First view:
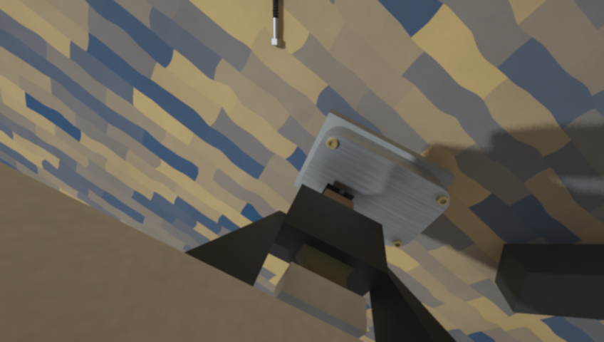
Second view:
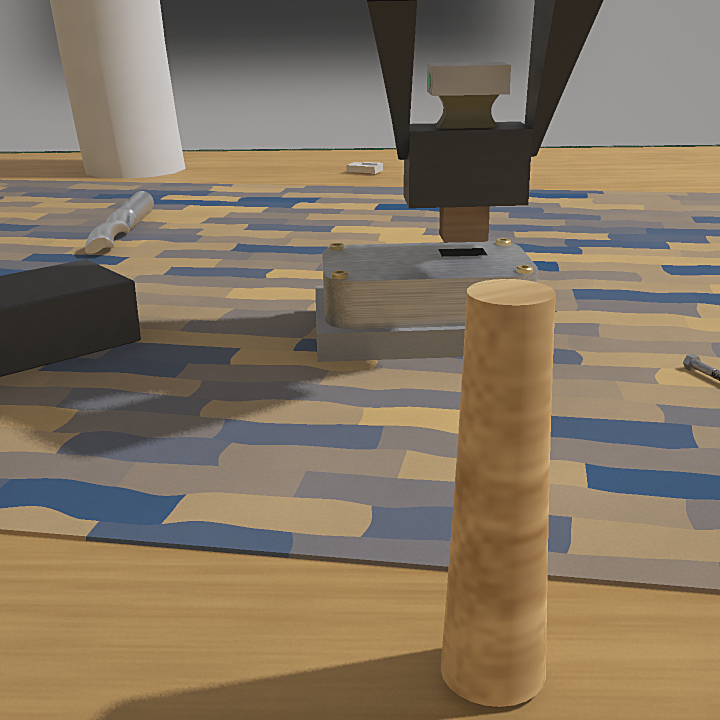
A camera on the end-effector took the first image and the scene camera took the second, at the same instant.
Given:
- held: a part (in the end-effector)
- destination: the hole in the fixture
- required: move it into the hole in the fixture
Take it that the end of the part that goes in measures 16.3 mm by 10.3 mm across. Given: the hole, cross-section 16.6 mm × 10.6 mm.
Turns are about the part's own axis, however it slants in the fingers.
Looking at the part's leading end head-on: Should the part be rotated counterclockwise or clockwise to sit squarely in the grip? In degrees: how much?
0 degrees
